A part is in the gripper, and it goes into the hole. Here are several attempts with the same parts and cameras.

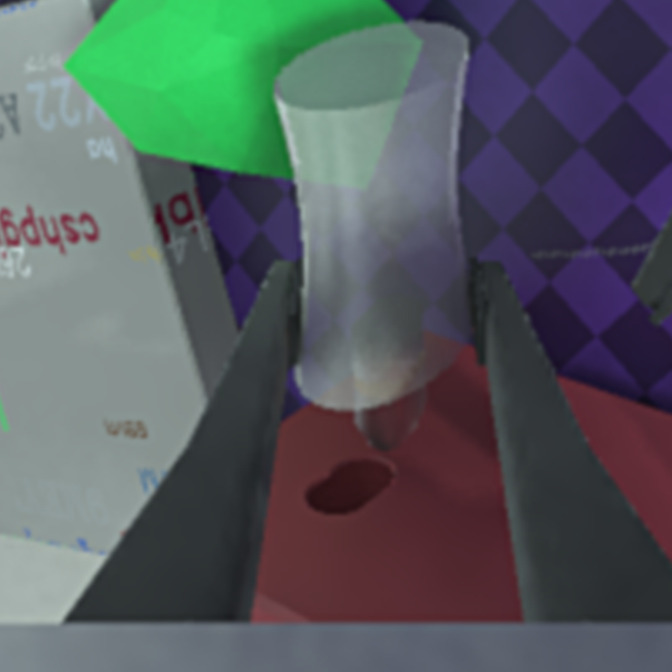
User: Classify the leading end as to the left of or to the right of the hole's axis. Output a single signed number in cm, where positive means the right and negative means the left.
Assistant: 0.52
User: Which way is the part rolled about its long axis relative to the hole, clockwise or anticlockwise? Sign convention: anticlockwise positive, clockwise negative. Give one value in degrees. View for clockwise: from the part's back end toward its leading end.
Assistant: 11.0
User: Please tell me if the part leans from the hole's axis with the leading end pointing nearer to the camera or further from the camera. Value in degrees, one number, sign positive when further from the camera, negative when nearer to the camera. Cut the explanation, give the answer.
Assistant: 1.4
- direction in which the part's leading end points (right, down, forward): [0.04, 0.94, 0.34]
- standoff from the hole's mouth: 0.30 cm

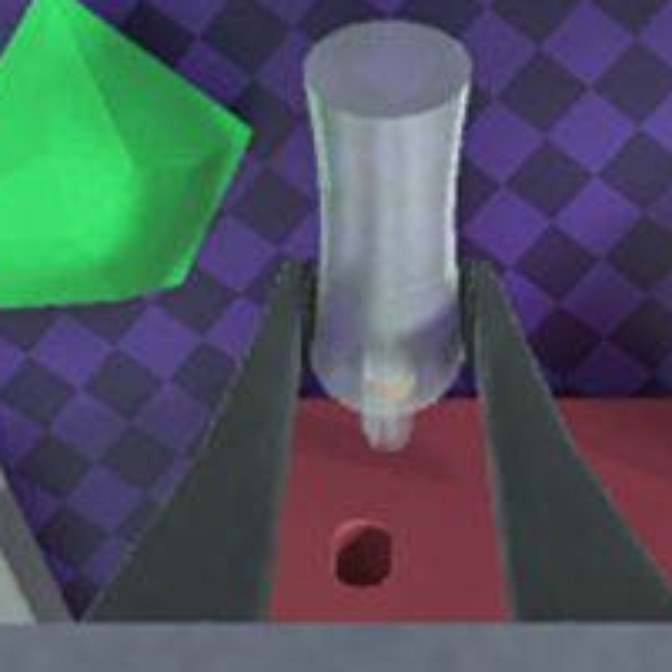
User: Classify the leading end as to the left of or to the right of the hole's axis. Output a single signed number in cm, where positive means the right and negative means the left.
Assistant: 0.32
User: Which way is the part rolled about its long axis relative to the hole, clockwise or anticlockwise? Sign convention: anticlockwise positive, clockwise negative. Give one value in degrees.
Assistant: -1.3
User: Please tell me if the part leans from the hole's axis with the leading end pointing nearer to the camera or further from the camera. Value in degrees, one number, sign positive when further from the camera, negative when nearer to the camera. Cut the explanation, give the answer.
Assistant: 1.6
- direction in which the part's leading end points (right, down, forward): [0.00, 0.93, 0.36]
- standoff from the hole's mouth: 1.80 cm

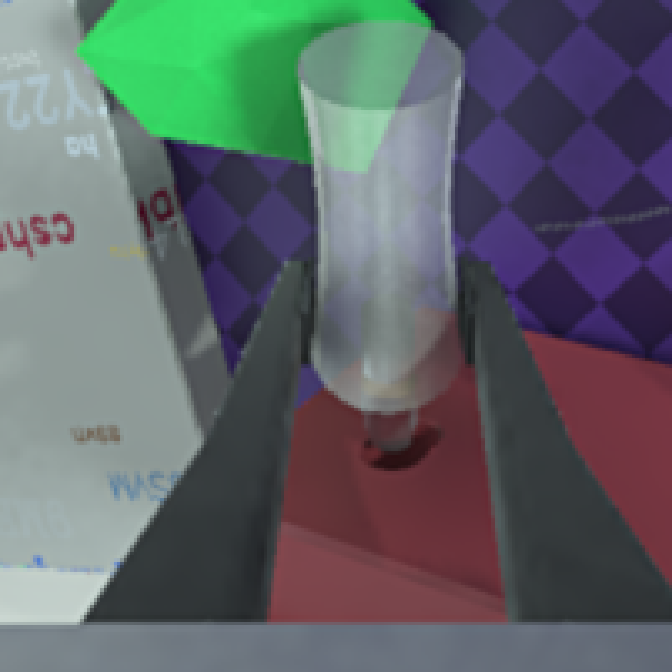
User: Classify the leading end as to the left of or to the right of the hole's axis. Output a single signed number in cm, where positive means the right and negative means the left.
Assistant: -0.14
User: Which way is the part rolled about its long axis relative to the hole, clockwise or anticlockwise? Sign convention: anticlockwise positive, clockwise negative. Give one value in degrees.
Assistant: 29.3
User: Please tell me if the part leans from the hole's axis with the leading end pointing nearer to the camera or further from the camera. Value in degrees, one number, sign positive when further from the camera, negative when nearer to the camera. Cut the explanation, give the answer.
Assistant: 3.3
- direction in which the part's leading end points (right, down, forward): [0.02, 0.94, 0.33]
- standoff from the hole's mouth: 0.10 cm

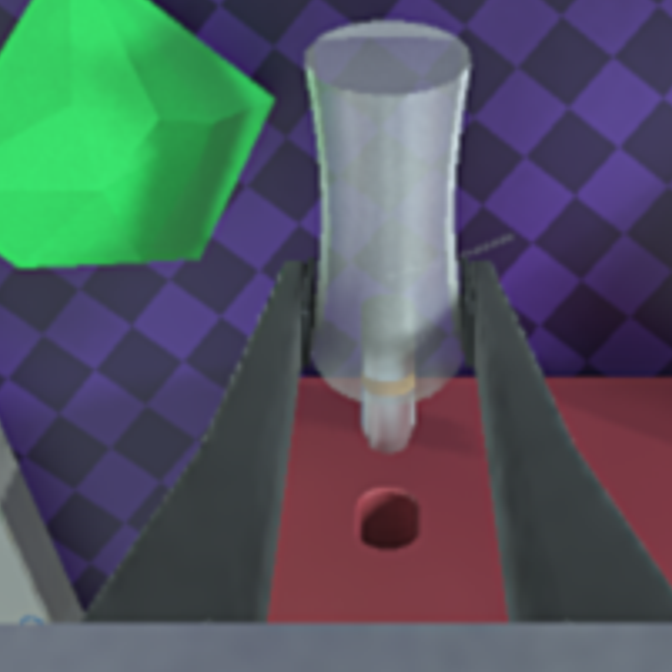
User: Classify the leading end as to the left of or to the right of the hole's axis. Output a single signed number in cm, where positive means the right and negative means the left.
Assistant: 0.00
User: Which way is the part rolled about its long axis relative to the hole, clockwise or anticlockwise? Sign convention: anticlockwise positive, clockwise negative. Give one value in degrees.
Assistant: 0.0
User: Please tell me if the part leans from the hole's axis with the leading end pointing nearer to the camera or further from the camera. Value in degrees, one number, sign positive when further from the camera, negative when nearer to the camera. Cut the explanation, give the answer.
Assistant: 0.0
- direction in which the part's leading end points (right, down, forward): [0.00, 0.96, 0.29]
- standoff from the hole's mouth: 1.18 cm

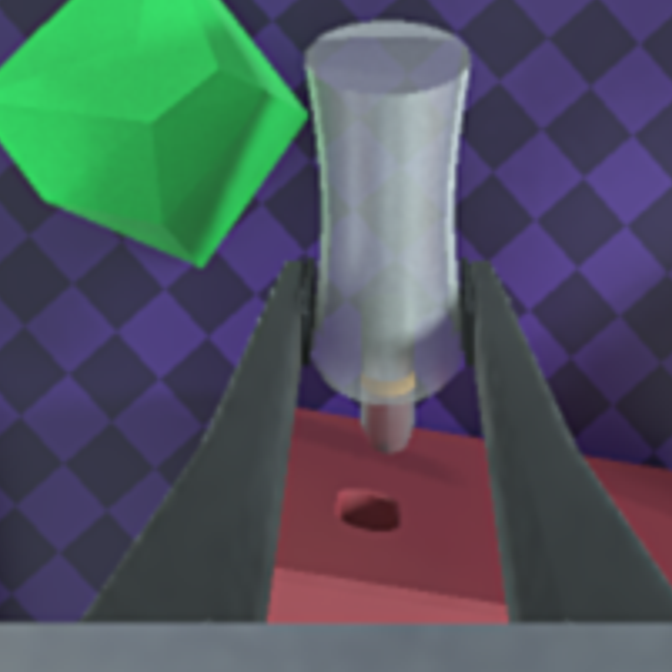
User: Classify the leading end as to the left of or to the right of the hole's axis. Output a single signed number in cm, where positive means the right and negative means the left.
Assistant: 0.07
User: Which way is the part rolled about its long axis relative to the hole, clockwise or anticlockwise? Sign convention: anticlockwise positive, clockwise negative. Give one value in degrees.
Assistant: 0.0
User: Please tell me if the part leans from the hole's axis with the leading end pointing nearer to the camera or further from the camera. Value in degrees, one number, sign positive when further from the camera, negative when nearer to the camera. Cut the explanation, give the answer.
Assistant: 14.4
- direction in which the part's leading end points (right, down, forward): [0.00, 0.96, 0.29]
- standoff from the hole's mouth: 0.90 cm
